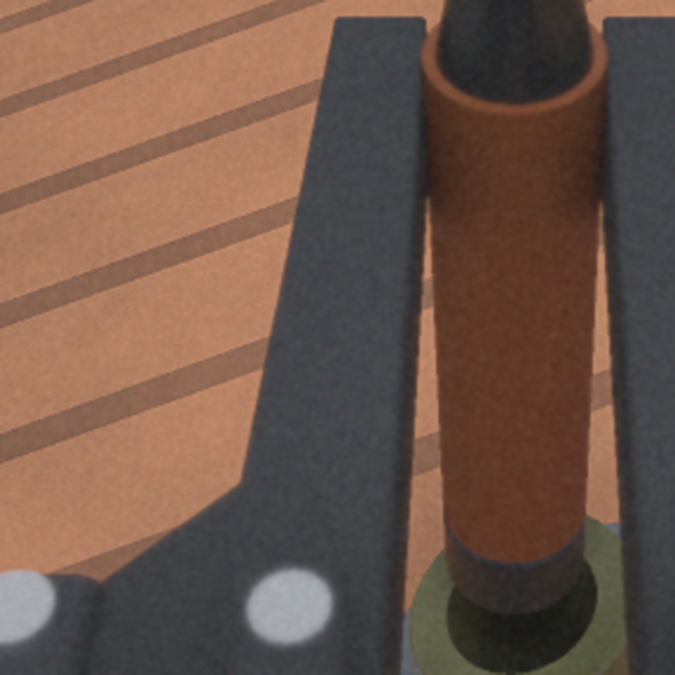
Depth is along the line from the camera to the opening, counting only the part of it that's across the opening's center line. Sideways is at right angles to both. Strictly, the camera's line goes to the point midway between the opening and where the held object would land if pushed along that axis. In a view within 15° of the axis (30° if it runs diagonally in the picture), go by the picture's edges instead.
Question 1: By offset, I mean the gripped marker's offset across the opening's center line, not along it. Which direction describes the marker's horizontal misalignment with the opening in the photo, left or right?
Right

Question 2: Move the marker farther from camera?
Yes

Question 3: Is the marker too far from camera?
No

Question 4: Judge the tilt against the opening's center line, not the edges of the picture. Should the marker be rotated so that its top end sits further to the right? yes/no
no

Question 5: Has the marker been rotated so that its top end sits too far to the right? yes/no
yes

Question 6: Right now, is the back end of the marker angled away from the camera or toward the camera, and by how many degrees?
Toward the camera, 6.2 degrees

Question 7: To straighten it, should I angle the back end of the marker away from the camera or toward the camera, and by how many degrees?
Away from the camera, 6.2 degrees
